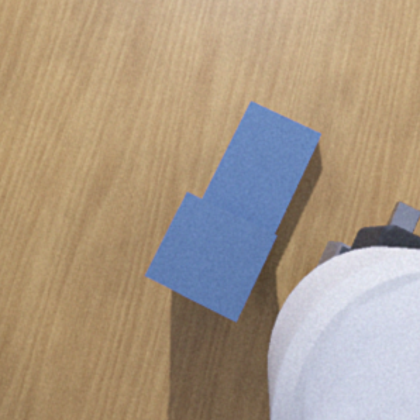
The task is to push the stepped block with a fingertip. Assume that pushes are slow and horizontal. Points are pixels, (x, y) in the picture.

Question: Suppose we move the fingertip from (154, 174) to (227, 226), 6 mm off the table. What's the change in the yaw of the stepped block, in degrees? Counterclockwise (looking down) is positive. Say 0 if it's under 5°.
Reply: 0
